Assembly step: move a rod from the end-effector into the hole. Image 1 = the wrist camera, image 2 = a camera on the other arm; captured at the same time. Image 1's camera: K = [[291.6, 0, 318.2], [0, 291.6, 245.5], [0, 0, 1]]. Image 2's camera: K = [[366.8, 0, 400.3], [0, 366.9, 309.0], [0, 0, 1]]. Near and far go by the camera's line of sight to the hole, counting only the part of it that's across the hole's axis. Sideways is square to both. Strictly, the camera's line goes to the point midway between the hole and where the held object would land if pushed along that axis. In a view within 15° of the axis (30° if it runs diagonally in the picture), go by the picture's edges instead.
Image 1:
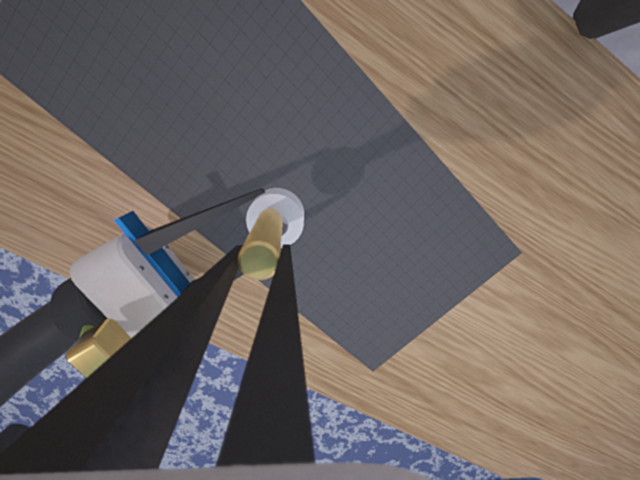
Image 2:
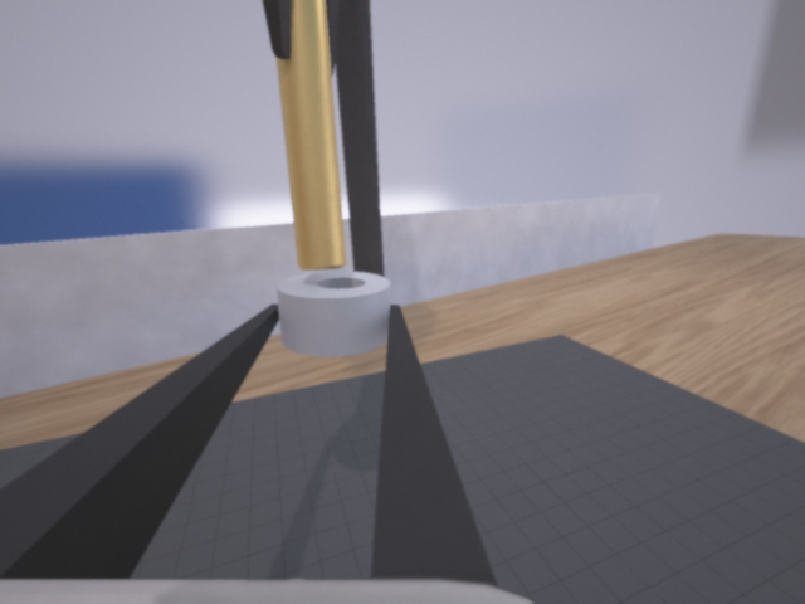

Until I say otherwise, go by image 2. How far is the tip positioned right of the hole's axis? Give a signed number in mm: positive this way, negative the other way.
-7.5
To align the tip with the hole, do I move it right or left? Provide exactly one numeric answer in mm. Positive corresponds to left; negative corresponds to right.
-7.5
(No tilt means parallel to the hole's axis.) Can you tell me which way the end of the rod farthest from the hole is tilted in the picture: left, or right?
Left
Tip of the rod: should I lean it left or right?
Left.
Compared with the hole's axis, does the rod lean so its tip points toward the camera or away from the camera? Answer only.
Toward
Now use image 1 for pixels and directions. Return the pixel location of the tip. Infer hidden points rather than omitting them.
(270, 220)
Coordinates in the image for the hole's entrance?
(276, 225)
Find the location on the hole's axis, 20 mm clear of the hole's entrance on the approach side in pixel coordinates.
(273, 233)
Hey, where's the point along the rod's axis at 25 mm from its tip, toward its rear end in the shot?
(268, 227)
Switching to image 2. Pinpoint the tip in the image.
(322, 268)
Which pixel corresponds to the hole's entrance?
(341, 283)
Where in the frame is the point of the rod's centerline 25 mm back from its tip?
(317, 207)
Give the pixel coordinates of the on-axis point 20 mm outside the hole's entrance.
(339, 235)
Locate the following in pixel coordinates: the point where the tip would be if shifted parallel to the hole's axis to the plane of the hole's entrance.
(323, 283)
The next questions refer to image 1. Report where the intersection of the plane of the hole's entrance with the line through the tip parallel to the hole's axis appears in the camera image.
(271, 218)
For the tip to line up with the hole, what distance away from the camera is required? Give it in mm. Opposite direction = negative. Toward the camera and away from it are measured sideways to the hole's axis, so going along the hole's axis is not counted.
4.6
